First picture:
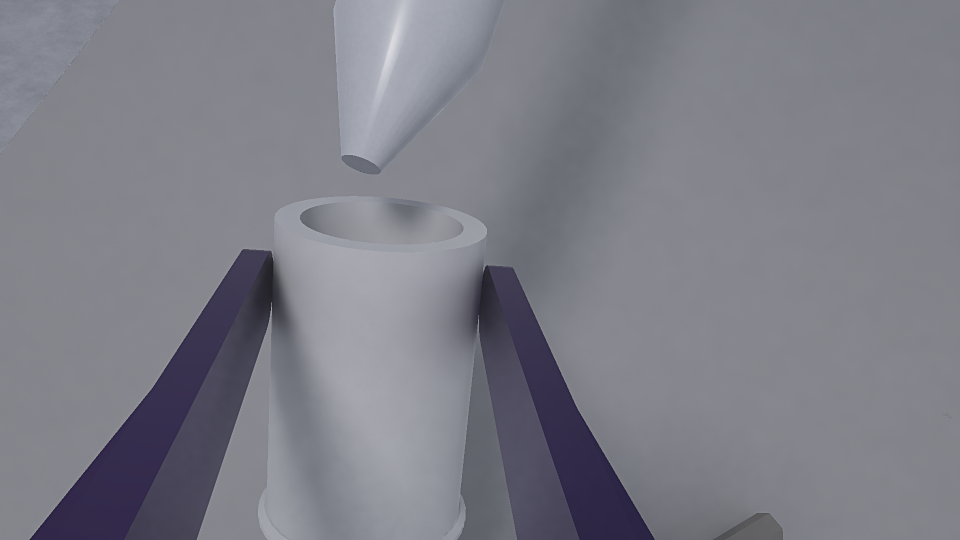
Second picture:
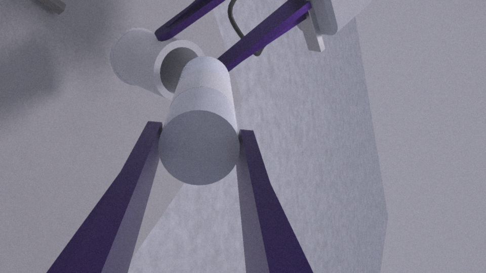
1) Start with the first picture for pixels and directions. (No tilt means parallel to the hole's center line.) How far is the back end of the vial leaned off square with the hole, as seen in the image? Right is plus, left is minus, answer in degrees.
16°
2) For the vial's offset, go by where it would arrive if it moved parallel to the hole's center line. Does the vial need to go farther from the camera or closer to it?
Farther from the camera, by 8.8 mm.
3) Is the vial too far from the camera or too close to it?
Too close to the camera, by 8.8 mm.
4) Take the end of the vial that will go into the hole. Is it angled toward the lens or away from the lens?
Toward the lens
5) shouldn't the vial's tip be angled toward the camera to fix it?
no
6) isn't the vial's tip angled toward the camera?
yes
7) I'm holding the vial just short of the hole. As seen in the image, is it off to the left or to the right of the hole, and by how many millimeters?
To the left, 4.1 mm
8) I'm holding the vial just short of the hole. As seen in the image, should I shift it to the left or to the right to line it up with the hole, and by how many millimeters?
To the right, 4.1 mm
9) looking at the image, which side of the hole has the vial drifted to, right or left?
left
